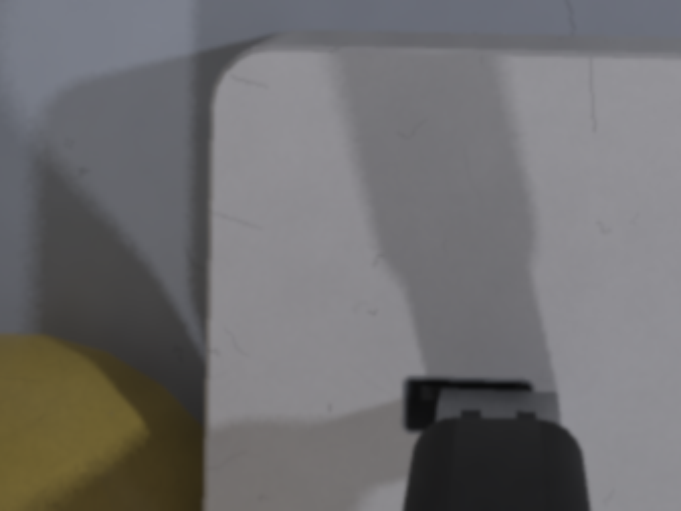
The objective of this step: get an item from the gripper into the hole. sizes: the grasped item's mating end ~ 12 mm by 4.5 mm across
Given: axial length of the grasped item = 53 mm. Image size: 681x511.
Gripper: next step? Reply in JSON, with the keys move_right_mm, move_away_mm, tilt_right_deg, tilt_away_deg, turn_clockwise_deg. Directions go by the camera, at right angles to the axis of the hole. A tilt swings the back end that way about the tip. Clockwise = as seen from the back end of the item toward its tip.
{"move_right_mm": -3.1, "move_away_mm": -0.3, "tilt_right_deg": 0, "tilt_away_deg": 0, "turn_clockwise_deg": 0}
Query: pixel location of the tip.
(498, 411)
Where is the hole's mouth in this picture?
(468, 406)
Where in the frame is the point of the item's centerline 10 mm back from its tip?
(497, 461)
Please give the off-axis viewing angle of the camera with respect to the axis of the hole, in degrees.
24.4
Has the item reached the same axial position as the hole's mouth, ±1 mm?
Yes
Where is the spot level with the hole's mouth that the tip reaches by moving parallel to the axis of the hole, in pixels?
(498, 410)
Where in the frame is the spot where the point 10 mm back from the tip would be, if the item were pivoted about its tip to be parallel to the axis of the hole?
(497, 461)
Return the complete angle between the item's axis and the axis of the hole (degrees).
0.0
